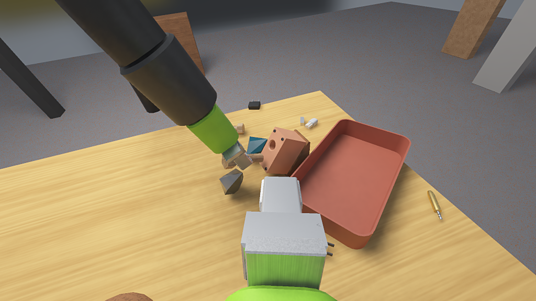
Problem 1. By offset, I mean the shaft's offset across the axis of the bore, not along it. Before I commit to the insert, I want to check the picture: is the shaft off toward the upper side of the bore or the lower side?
It's off toward the lower side in the picture.
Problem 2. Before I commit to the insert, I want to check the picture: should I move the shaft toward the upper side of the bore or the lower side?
Move it toward the upper side in the picture.
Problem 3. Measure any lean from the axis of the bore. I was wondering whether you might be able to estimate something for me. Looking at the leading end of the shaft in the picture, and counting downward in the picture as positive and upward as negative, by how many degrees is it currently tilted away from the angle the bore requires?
-8.6°
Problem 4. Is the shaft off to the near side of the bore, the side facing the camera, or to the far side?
far
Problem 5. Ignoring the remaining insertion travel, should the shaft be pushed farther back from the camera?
No.
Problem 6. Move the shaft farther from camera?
No
